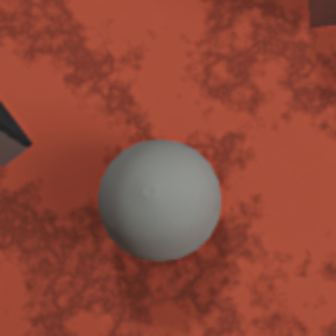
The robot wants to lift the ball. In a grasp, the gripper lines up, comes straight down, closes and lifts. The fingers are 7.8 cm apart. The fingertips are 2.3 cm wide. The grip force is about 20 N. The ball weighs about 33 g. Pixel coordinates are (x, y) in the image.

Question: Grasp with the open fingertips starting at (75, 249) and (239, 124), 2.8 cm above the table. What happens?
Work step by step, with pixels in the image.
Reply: Way in: clear.
The fingers overlap it by 2.0 cm from their tips.
Width at the pads: 4.5 cm
Once gripped, the pads press on it about 10° from head-on.
Weight: about 33 g
Center of mass: (160, 200), 0.4 cm horizontally from the middle of where it's gripped
The pads can hold that.
Answer: It's held firmly, and lifts cleanly.
